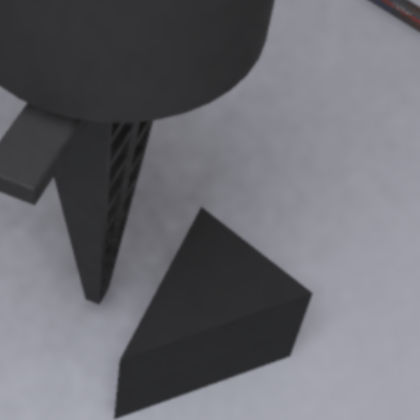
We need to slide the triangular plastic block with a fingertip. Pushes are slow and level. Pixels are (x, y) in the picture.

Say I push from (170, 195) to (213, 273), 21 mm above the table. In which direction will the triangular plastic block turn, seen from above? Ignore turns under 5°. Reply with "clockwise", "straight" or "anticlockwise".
clockwise

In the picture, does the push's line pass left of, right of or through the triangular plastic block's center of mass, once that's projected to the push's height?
Right of it

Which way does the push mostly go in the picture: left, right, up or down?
down
